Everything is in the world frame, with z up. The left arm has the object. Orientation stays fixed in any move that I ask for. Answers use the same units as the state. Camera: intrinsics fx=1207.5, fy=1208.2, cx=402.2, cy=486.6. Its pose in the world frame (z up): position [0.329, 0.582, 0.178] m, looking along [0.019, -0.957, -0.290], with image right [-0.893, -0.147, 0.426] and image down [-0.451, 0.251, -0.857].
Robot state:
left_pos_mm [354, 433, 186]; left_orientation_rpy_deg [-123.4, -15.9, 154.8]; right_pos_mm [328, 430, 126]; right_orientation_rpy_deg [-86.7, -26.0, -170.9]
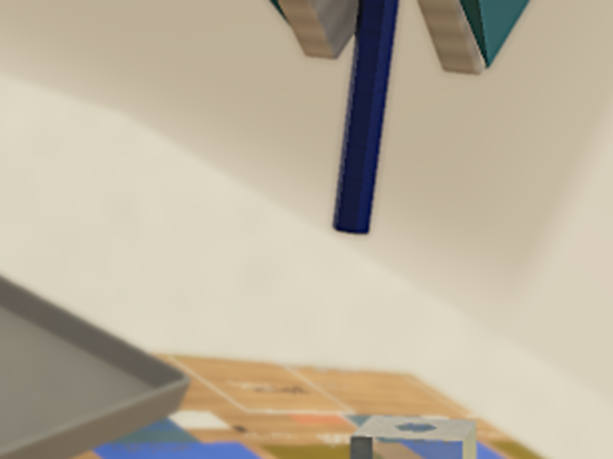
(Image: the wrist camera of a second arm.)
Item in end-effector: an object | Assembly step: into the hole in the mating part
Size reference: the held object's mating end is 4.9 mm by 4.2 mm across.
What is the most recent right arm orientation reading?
[-86.7, -26.0, -170.9]
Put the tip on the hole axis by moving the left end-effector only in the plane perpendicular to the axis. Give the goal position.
[347, 431, 189]
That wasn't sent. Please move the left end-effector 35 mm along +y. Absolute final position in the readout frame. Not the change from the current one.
[354, 468, 186]
